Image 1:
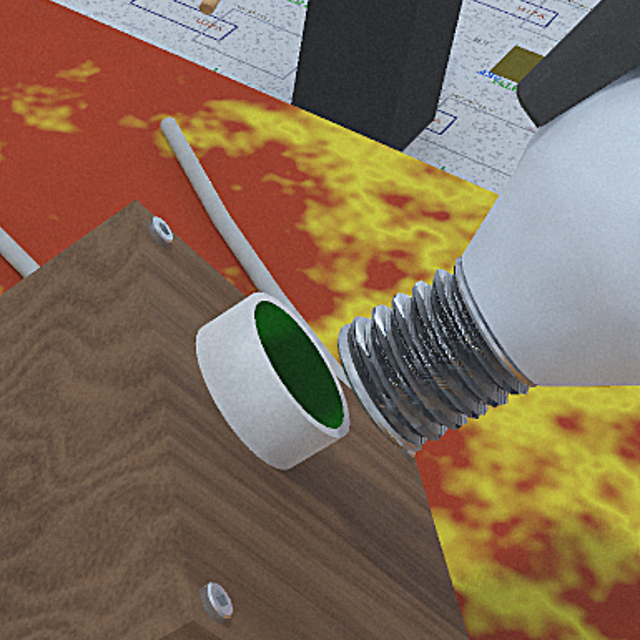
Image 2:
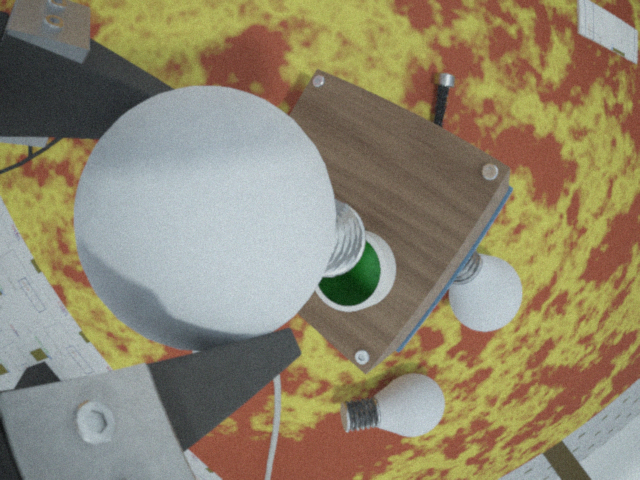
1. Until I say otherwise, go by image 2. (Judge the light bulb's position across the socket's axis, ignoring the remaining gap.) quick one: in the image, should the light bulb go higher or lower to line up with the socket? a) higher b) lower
b
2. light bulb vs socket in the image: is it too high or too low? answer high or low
high
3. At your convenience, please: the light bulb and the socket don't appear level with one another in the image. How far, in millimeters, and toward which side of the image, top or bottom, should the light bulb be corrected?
Toward the bottom, 11.0 mm
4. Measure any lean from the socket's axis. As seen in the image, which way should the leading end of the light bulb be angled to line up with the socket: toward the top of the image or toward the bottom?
top
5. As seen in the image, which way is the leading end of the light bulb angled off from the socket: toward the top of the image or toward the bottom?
bottom
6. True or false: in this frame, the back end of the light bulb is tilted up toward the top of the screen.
True
